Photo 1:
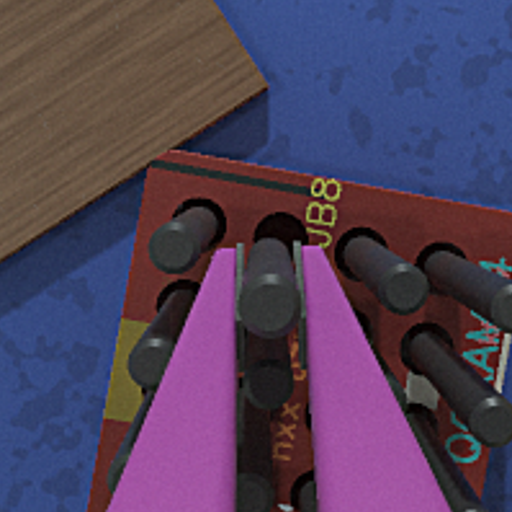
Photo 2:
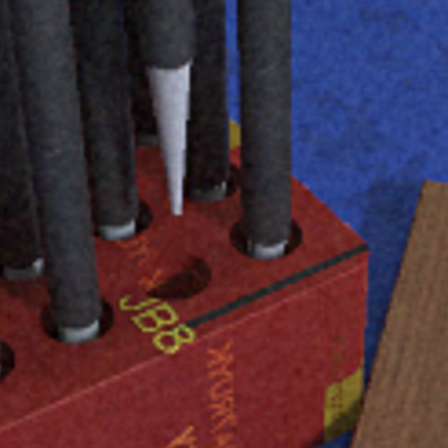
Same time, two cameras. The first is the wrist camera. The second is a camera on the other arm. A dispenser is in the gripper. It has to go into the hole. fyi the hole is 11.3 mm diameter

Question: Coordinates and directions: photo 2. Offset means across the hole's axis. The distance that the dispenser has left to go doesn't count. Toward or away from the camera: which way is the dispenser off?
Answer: Away from the camera
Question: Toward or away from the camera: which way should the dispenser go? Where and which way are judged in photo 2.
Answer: Toward the camera
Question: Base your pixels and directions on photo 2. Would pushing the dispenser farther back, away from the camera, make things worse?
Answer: Yes
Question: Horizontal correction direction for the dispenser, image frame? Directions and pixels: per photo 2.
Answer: left
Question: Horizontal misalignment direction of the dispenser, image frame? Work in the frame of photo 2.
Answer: right
